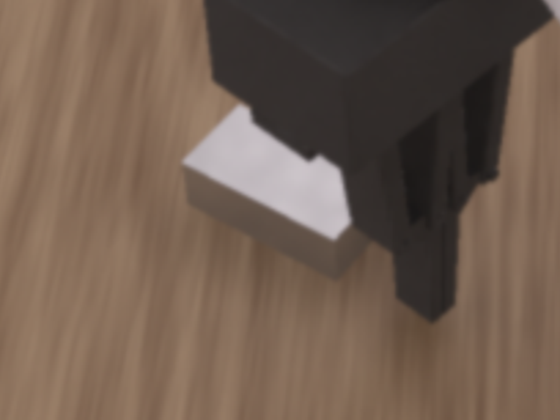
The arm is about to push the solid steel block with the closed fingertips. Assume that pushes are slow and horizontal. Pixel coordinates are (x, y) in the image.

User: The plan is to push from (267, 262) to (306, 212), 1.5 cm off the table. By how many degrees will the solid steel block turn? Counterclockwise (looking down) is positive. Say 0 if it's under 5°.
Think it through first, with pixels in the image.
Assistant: In the image, it goes mostly up.
The center of mass is at (286, 191). Projected to the push's height, it's at (286, 183).
The push's line passes right of the center of mass.
Pushing up, right of the center of mass, turns it counterclockwise.
Answer: 17
